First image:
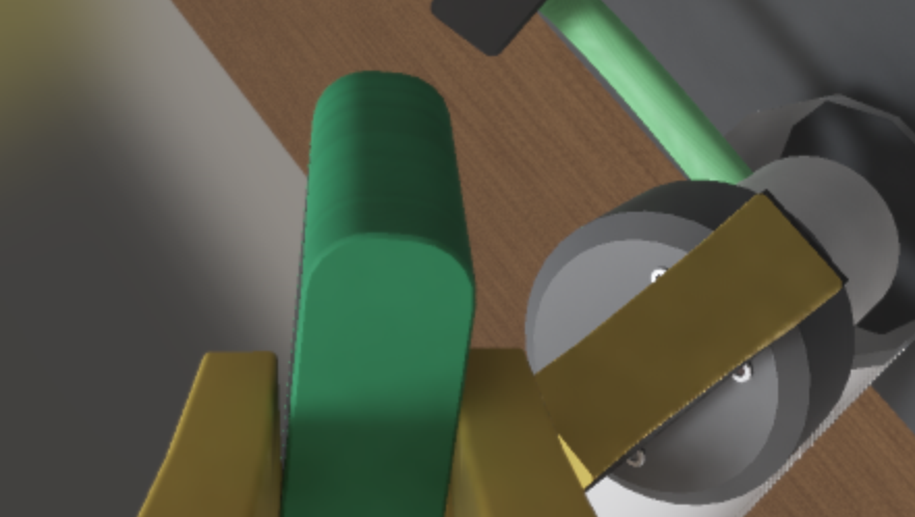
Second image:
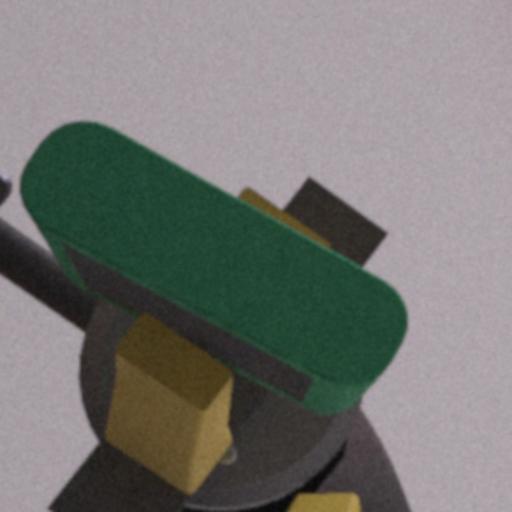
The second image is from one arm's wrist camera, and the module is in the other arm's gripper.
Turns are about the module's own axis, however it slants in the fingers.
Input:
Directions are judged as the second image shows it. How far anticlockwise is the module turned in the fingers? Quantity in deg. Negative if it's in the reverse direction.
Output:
6.4
